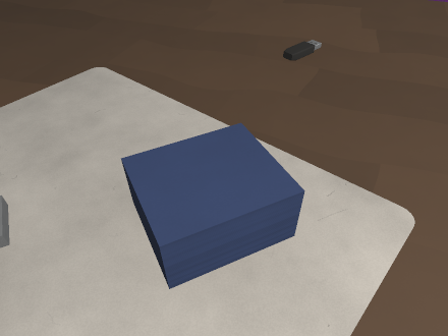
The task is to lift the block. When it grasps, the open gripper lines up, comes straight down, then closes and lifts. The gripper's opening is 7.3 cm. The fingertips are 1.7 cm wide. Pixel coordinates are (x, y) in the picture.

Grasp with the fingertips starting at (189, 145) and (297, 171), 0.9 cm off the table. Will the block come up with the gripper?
No
